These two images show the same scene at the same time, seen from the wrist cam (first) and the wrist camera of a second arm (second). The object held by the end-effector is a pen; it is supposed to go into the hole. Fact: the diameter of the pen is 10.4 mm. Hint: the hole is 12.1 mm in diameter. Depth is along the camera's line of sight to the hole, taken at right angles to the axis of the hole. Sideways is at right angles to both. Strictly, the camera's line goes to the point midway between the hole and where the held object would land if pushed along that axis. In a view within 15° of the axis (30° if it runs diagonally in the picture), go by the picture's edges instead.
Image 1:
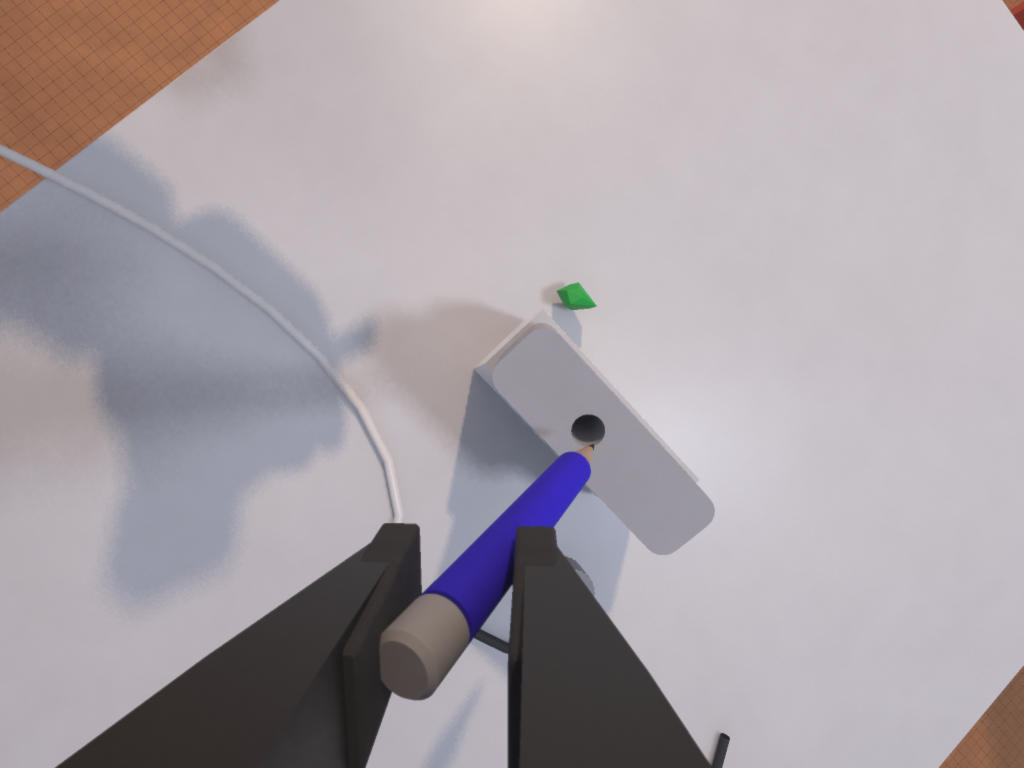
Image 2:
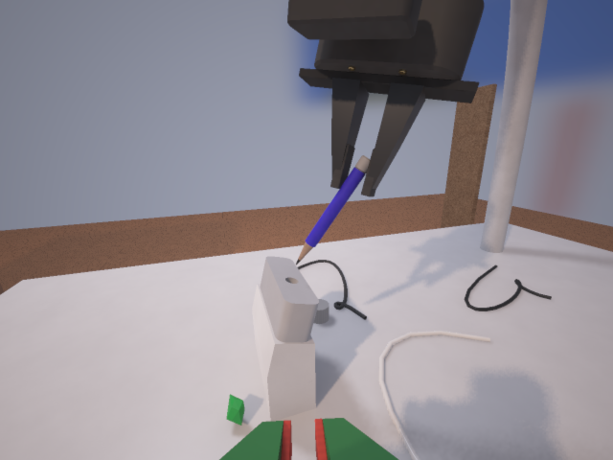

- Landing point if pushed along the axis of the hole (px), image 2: (292, 280)
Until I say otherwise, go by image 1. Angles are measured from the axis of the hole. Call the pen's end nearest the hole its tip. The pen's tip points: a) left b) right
b
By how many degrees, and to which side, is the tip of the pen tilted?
19° to the right
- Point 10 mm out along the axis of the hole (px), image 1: (591, 438)
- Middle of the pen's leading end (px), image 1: (593, 445)
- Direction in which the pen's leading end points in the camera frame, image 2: [-0.52, 0.79, 0.33]
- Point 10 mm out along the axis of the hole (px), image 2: (294, 270)
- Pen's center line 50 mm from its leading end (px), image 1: (542, 505)
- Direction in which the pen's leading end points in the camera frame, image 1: [0.39, -0.17, 0.91]
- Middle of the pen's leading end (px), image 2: (296, 264)
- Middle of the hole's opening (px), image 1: (588, 430)
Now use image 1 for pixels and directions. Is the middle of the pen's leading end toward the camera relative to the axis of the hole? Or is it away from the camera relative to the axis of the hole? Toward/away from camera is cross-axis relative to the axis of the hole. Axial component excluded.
Away
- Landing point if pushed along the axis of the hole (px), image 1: (587, 432)
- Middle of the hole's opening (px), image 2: (292, 280)
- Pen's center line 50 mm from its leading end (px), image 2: (327, 218)
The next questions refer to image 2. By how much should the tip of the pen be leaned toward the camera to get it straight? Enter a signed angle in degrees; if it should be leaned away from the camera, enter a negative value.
8°
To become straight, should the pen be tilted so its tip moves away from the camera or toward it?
It should be tilted so its tip moves toward the camera.
